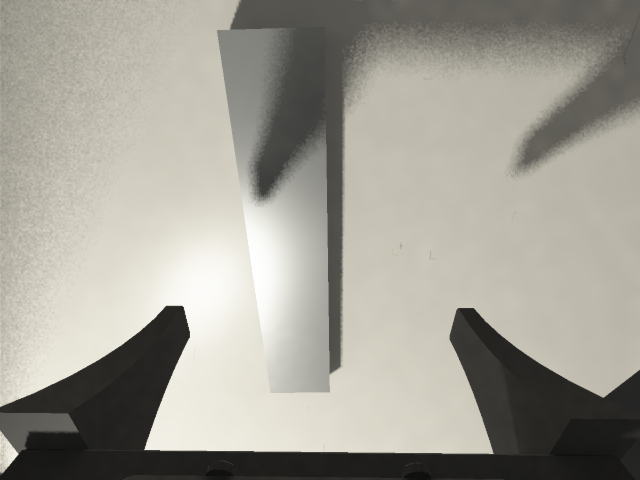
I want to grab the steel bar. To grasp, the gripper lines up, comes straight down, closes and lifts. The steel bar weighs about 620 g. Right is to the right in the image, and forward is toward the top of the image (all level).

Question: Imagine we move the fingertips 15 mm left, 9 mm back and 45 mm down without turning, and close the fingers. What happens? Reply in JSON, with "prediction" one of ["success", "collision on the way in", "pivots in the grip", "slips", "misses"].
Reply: {"prediction": "success"}
